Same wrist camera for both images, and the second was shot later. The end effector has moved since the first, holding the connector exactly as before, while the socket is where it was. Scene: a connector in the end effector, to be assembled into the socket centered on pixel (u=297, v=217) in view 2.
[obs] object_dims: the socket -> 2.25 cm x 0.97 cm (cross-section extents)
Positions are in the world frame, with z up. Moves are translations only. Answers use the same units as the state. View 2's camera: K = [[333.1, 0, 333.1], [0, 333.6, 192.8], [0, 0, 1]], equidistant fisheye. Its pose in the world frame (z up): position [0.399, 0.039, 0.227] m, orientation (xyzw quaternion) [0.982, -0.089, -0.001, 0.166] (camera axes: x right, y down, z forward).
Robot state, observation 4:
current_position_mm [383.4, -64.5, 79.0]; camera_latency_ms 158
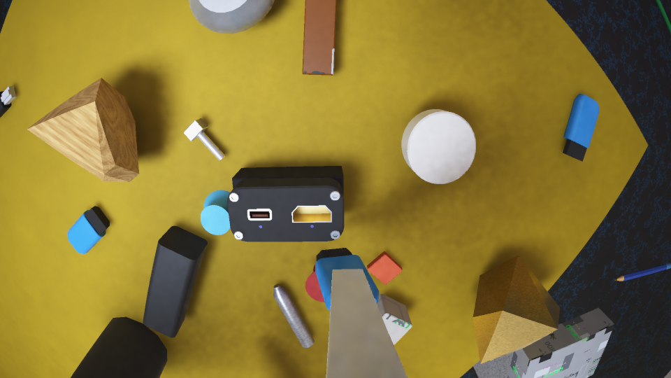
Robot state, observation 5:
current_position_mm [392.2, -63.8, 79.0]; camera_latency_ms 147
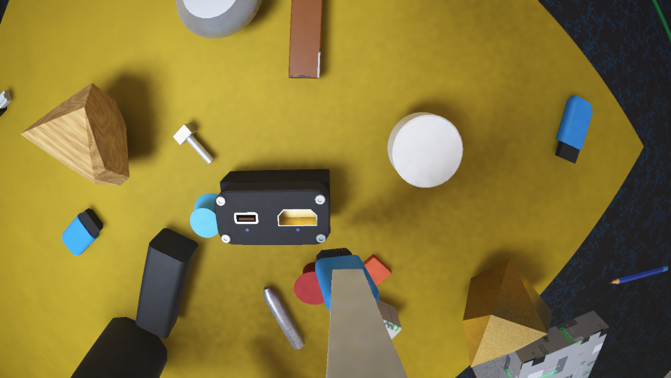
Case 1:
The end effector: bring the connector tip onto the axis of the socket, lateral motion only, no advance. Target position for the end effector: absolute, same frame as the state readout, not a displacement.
[375.3, -36.1, 79.0]
